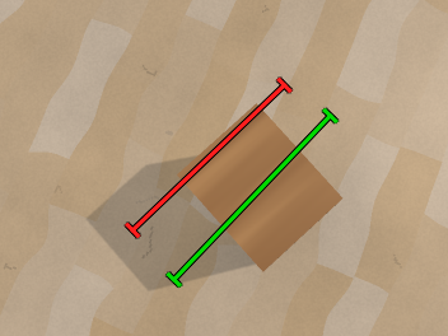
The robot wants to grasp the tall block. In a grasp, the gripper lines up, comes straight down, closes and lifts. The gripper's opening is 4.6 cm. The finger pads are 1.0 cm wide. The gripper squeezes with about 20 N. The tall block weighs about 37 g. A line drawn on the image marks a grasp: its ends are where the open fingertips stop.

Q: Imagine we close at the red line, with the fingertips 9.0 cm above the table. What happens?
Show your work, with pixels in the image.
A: Open fingertips: (132, 230) and (284, 85)
Way in: clear.
The fingers overlap it by 0.7 cm from their tips.
Width at the pads: 2.2 cm
Once gripped, the pads press on it head-on.
Weight: about 37 g
Center of mass: (268, 194), 1.2 cm horizontally from the middle of where it's gripped
The pads can hold that.
Answer: It's held firmly, and lifts cleanly.
